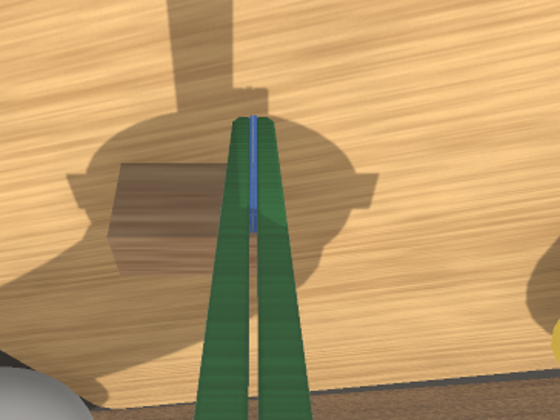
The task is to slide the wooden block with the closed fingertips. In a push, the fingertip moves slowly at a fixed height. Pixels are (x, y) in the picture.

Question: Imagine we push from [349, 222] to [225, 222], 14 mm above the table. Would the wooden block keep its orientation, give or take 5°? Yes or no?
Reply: Yes
